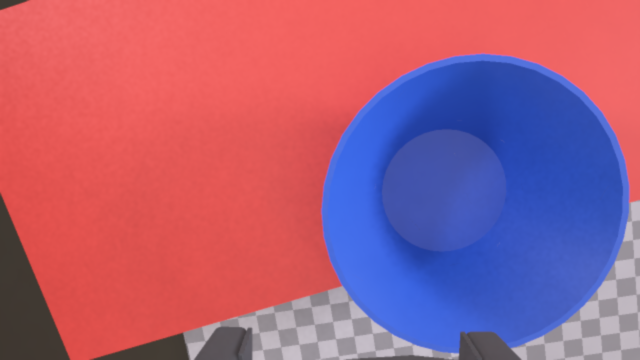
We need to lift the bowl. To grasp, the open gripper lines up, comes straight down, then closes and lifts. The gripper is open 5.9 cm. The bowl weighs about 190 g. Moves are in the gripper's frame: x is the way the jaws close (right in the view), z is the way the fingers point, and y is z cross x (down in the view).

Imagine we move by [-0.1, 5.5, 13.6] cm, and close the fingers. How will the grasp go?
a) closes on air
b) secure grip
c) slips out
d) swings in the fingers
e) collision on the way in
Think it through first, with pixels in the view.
Open fingertips: [286, 317] and [384, 318]
Their height above the table: 4.8 cm
Way in: a finger hits the bowl at [388, 330].
Answer: e

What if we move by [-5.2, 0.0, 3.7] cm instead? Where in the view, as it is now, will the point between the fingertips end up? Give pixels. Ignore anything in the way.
[208, 295]

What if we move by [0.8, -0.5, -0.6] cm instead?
[387, 345]

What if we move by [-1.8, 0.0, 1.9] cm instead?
[297, 319]
